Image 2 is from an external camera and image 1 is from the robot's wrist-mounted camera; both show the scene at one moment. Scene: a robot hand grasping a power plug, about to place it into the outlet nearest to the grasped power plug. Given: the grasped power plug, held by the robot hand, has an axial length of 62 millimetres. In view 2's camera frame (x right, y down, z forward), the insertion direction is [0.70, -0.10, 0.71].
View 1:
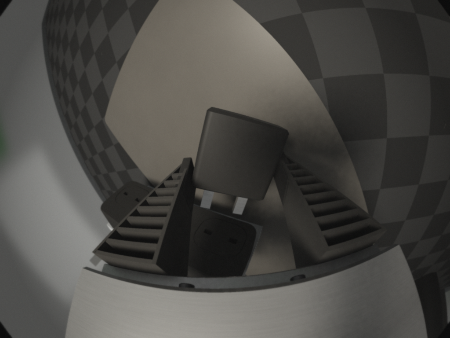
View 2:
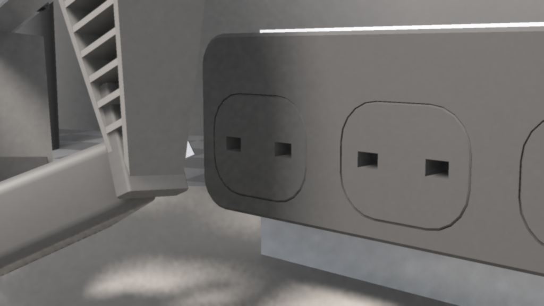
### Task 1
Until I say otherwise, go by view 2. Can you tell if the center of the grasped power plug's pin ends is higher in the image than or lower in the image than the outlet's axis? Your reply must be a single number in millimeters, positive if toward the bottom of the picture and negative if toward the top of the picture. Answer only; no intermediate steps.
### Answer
0.5

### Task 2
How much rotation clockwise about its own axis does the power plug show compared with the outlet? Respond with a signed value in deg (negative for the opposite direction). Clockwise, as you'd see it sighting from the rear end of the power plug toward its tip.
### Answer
-24

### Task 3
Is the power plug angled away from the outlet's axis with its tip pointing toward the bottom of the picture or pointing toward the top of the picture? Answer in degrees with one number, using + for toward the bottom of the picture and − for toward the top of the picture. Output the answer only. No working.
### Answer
-14

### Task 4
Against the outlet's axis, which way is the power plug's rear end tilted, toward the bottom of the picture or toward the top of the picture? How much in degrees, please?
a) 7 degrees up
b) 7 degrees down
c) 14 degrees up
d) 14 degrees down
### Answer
d

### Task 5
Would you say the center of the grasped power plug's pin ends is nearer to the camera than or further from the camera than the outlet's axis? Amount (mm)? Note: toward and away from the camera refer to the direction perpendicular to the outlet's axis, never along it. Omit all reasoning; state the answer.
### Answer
Further, 1.2 mm

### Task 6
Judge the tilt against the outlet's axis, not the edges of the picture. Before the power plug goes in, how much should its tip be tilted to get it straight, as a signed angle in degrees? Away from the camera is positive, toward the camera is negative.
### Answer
+12°

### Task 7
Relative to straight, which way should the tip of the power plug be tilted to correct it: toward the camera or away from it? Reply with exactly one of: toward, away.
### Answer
away
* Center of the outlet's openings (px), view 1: (220, 236)
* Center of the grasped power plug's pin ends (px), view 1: (221, 209)
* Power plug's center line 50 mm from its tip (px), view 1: (242, 138)
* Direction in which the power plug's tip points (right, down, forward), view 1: [-0.25, 0.89, 0.38]
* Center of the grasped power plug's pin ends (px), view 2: (173, 160)
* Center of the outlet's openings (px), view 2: (257, 147)
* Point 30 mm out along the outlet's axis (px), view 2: (183, 156)
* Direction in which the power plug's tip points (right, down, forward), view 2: [0.77, -0.35, 0.53]
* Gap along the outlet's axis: 32.8 mm
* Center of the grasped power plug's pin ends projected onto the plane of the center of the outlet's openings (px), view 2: (255, 148)
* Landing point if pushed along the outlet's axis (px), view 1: (221, 236)
